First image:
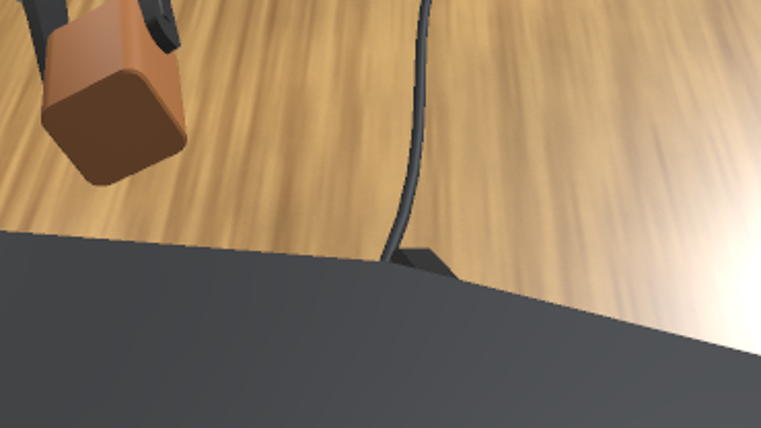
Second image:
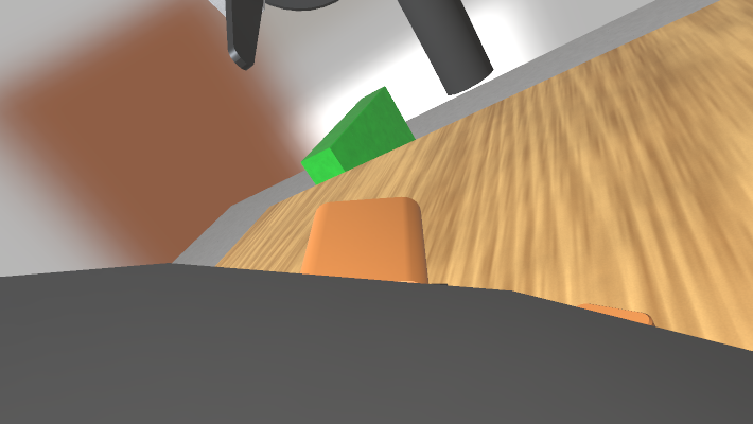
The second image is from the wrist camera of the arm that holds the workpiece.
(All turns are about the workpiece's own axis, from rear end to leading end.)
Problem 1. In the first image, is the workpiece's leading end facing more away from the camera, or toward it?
Toward
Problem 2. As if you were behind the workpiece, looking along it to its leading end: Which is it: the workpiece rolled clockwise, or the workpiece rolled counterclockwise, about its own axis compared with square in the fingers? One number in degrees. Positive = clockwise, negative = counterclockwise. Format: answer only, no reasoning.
-5
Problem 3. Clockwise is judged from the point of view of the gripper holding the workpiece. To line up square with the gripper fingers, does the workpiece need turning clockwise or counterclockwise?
Clockwise
